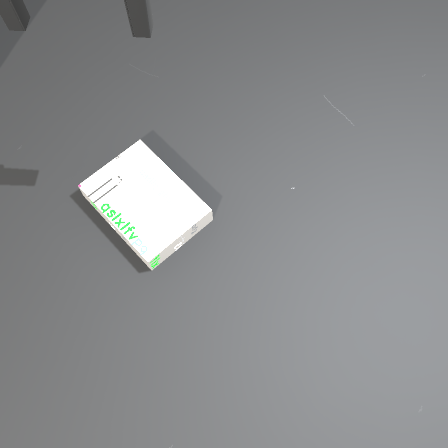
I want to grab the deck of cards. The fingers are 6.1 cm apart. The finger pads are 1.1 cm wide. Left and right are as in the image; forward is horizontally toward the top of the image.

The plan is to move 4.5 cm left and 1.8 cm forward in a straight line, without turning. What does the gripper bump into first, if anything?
Nothing
